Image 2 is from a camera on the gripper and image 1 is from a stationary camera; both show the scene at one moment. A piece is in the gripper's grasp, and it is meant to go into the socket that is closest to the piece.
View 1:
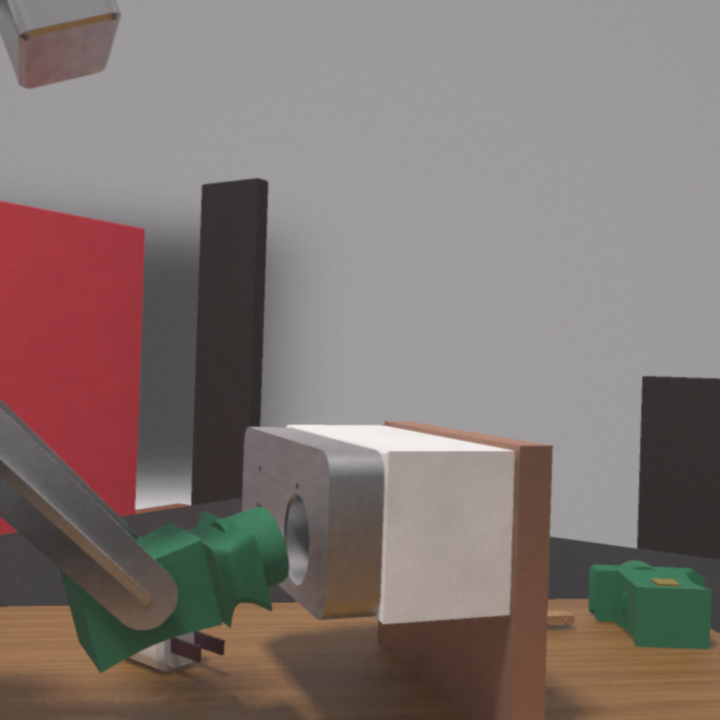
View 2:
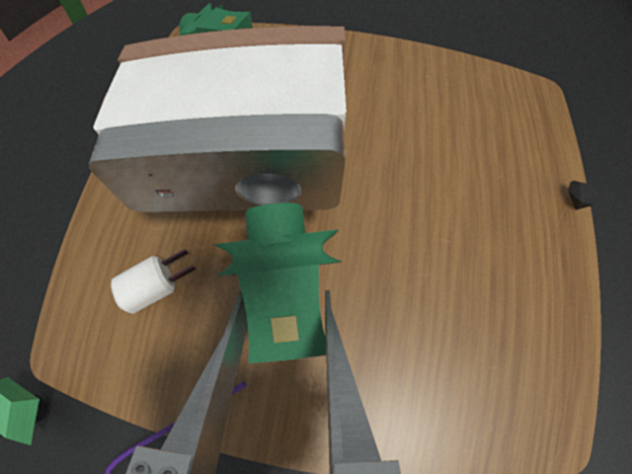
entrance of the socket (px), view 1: (296, 538)
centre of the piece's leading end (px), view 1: (272, 543)
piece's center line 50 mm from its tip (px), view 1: (136, 593)
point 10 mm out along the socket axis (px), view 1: (269, 539)
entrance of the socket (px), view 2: (268, 190)
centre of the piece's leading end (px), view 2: (273, 209)
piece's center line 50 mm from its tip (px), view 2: (285, 312)
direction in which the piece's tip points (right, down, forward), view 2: [-0.12, -0.99, 0.09]
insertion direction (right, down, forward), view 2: [0.00, -0.93, 0.36]
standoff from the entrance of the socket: 9.6 mm
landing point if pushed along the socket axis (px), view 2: (274, 191)
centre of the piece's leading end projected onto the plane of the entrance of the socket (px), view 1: (298, 542)
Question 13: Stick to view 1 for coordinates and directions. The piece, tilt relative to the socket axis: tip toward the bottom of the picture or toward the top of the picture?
up
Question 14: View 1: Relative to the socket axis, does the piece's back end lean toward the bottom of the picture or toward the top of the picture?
down
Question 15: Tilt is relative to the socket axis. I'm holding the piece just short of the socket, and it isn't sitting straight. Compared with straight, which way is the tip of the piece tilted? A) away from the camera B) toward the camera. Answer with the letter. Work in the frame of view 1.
A
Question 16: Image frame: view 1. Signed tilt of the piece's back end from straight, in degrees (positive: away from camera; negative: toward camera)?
-4°
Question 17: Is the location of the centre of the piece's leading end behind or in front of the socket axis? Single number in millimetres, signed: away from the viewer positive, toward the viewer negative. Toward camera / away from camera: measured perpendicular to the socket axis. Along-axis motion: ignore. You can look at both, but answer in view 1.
-2.8
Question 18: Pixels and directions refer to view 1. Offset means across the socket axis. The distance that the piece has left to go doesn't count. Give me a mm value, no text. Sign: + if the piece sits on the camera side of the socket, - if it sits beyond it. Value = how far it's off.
2.8
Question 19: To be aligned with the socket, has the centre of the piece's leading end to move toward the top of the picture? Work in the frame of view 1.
yes
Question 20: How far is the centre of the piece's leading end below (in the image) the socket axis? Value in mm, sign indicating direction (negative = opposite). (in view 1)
1.3
